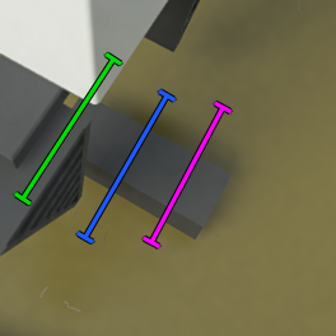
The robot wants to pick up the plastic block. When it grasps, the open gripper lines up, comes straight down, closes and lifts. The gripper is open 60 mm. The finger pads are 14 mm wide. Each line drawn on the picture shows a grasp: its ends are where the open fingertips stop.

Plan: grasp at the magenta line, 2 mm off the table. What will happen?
It's held firmly, and lifts cleanly.
